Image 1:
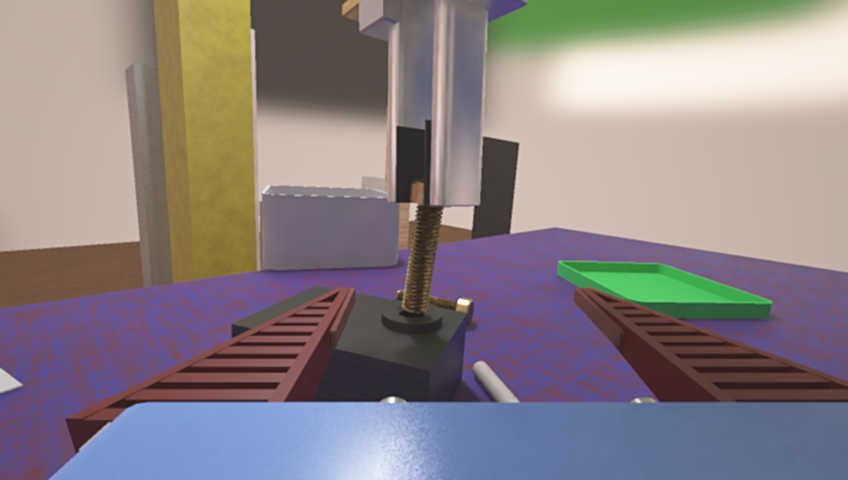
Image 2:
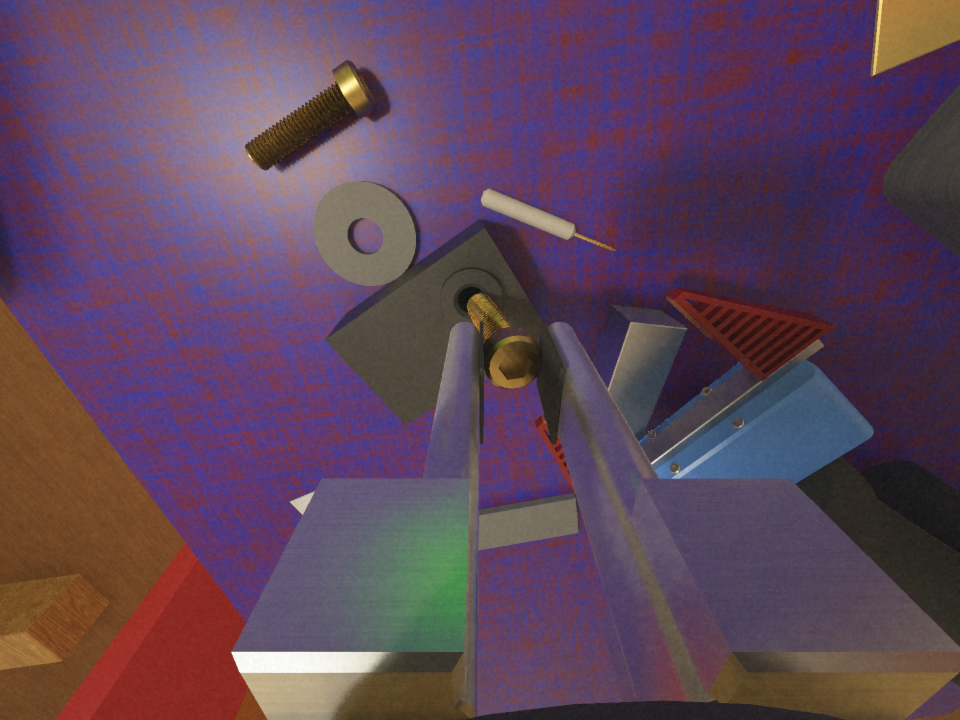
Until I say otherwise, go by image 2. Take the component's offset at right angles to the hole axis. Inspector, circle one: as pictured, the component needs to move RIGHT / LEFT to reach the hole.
Left
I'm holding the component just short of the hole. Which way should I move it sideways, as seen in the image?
Left.
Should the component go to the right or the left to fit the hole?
It should go to the left.
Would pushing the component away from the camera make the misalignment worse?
Yes
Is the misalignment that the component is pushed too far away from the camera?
Yes
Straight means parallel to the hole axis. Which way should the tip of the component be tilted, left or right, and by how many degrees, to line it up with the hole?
Right, 8 degrees
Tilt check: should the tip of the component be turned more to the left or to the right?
right
